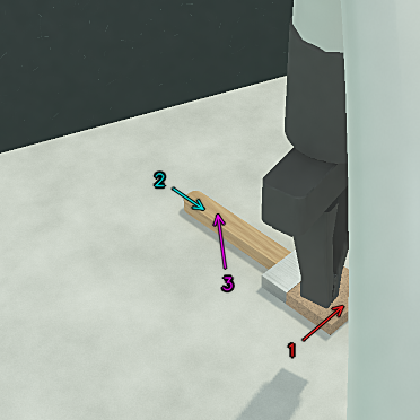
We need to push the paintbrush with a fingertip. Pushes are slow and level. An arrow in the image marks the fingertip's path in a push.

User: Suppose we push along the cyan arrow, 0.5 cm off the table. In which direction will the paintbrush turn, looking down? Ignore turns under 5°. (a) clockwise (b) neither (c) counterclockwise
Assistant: b
